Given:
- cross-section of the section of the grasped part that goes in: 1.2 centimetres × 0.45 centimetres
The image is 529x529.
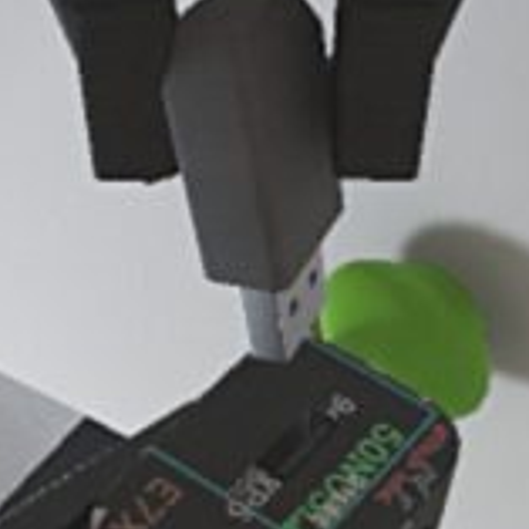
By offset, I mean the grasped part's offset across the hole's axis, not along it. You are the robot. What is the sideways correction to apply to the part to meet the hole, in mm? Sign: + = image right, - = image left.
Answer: +1.6 mm

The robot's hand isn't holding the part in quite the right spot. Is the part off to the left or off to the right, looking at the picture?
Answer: It's off to the left.

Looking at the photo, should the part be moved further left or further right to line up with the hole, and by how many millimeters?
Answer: Further right, 1.6 mm

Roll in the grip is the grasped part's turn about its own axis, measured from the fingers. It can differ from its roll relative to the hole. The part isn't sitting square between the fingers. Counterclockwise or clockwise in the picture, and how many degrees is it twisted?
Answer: Clockwise, 25°

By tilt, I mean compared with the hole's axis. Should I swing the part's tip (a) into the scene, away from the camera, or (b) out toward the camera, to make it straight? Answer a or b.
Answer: a

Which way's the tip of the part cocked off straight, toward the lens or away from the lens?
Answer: Toward

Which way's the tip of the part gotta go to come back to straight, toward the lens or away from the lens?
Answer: Away

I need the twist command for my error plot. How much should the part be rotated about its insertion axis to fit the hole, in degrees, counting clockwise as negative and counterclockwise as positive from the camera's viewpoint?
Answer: -13°

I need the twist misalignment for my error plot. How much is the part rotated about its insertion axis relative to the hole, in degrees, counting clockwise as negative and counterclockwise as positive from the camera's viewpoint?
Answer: 13°

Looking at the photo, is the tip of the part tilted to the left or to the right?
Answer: To the right.

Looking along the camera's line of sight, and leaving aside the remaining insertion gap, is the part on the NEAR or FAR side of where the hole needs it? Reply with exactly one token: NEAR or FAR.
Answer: FAR

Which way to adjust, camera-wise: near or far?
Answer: Near.
